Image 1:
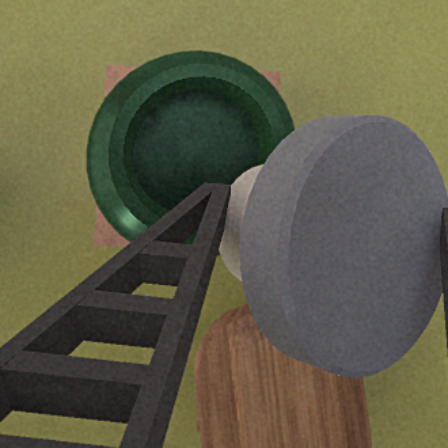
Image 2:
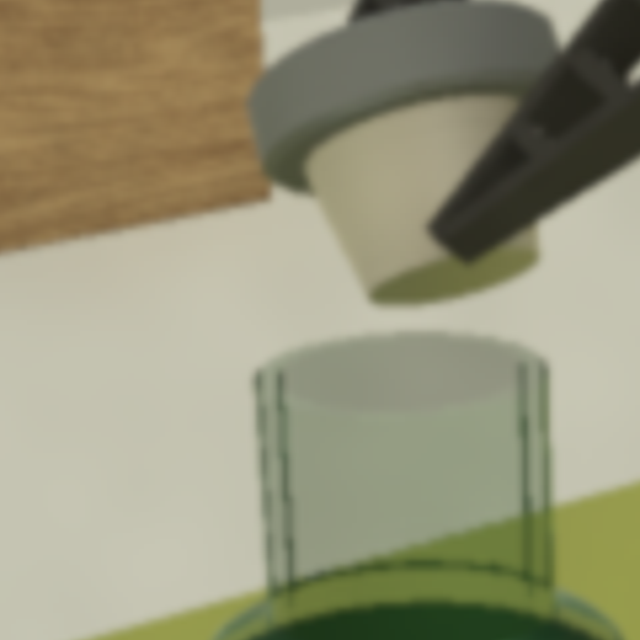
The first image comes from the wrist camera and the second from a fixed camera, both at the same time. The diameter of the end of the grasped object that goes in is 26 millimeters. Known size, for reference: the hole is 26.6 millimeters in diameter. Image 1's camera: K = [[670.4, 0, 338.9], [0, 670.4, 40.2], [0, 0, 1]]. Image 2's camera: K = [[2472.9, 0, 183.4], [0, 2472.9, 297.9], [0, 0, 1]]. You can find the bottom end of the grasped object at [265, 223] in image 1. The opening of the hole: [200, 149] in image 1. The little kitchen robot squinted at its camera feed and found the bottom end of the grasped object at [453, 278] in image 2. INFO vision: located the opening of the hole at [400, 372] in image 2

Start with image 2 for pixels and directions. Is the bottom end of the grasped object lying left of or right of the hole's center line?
Right
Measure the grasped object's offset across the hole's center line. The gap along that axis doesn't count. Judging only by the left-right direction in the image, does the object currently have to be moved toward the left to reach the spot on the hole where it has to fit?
Yes
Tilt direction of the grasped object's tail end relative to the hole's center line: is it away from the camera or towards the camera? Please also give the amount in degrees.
29° away
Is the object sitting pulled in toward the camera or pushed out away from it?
Pushed out away from the camera, 15.6 mm.
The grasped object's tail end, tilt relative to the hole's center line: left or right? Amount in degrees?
11° left
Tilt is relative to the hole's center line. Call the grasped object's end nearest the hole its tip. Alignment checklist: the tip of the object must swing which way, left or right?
left
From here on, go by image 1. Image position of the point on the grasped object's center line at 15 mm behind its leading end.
[325, 233]
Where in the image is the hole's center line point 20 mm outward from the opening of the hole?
[204, 147]
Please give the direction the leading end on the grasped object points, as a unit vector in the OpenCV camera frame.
[-0.70, 0.09, 0.71]
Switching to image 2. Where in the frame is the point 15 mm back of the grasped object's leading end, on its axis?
[422, 154]
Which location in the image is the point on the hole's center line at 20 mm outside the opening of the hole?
[391, 190]
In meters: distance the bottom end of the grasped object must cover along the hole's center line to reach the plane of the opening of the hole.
0.0060 m
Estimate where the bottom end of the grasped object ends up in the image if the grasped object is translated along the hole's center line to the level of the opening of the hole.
[455, 329]
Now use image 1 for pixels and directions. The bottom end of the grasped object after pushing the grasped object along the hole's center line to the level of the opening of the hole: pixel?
[261, 220]
